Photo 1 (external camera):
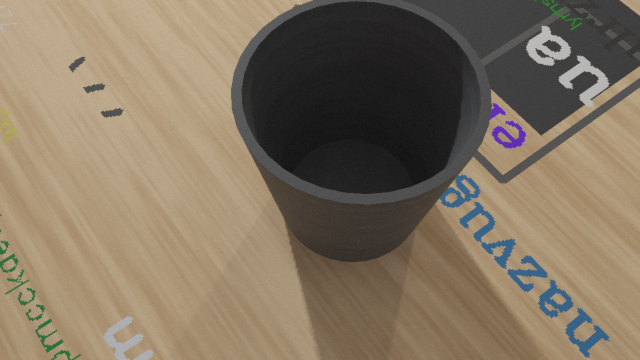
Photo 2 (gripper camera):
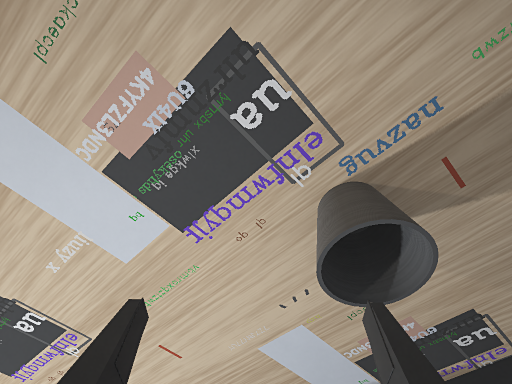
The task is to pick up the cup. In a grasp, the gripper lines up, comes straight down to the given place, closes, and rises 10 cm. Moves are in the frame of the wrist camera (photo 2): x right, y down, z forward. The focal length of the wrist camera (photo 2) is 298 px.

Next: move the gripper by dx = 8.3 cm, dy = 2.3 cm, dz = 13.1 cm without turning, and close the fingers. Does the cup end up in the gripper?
No

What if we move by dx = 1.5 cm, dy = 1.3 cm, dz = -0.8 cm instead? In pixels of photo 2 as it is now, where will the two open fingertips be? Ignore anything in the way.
(174, 344) and (405, 347)

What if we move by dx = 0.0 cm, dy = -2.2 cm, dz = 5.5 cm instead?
(177, 241) and (333, 242)

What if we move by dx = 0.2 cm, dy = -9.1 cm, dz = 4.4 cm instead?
(175, 130) and (341, 131)

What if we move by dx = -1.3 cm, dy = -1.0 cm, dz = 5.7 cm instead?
(158, 258) and (313, 260)
